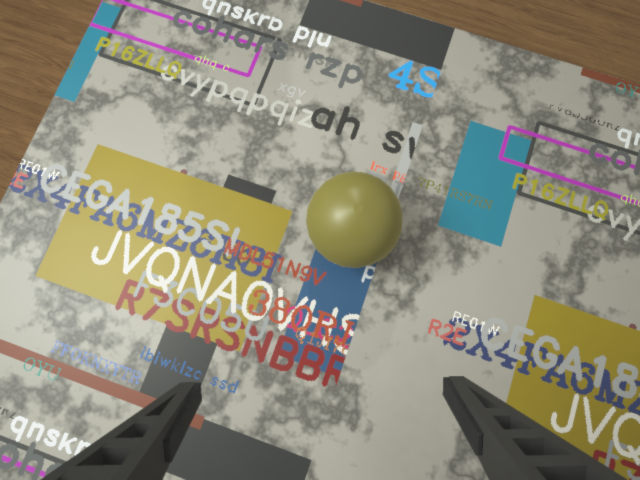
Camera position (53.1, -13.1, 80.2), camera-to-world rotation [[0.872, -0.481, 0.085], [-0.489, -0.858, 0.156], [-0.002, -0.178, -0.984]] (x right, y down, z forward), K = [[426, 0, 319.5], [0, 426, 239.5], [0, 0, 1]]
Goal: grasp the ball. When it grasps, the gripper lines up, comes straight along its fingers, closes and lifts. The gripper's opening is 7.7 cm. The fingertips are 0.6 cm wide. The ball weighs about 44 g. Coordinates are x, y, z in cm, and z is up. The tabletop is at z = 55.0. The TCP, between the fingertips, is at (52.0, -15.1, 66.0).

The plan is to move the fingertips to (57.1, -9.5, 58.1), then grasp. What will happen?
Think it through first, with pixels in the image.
Open fingertips: (281, 221) and (425, 218)
Their height above the table: 3.1 cm
Way in: clear.
The fingers overlap it by 2.1 cm from their tips.
Width at the pads: 4.9 cm
Once gripped, the pads press on it about 10° from head-on.
Weight: about 44 g
Center of mass: (354, 220)
The pads can hold that.
Answer: It's held firmly, and lifts cleanly.

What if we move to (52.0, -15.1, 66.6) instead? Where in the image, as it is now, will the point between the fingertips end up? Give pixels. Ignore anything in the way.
(322, 391)

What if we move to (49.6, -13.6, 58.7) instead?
(264, 361)

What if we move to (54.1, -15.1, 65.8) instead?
(377, 355)

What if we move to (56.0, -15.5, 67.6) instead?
(451, 341)
